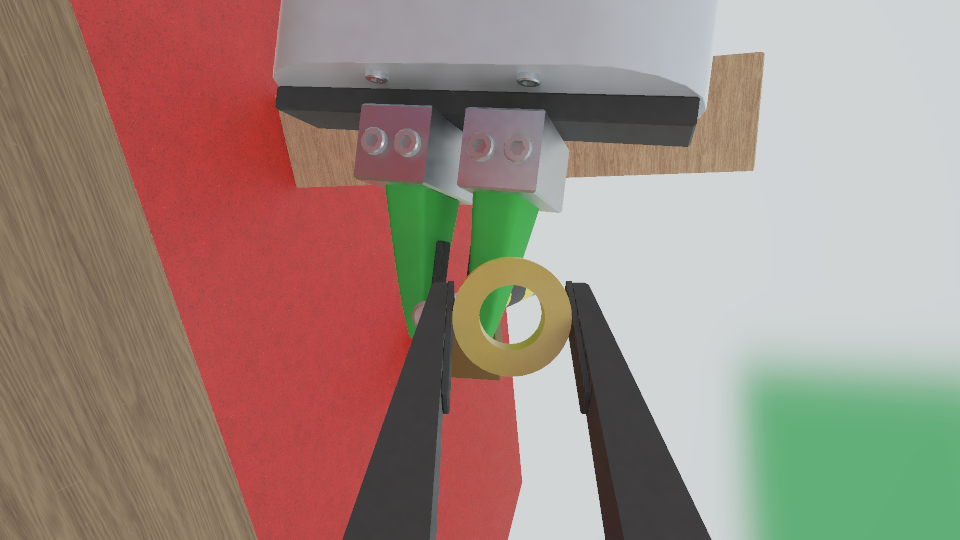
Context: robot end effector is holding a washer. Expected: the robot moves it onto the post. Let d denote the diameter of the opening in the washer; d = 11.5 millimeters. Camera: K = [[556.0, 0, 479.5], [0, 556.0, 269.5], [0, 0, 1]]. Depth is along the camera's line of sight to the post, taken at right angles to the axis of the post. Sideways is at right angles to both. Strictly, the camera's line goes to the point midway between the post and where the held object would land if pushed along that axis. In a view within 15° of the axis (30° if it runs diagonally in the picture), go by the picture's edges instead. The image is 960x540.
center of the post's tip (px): (424, 317)
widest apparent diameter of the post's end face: 22 px
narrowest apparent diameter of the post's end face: 20 px
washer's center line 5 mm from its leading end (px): (511, 317)
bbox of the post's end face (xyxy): [414, 306, 434, 328]
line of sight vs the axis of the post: 24 degrees
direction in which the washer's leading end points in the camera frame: [0.00, -0.07, 1.00]
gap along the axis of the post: 10 mm
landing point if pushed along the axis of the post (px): (521, 307)
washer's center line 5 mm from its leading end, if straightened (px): (503, 316)
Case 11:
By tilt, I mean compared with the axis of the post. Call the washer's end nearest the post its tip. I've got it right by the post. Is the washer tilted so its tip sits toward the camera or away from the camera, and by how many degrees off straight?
Tip away from the camera, 15°
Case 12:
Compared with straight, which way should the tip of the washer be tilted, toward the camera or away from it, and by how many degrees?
Toward the camera, 15°
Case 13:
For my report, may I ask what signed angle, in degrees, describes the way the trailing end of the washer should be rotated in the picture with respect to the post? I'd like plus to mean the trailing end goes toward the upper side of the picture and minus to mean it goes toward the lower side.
+7°
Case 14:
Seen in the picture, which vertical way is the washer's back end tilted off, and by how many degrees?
Down, 7°
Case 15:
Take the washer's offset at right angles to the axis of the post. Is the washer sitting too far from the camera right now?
No
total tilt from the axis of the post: 17 degrees
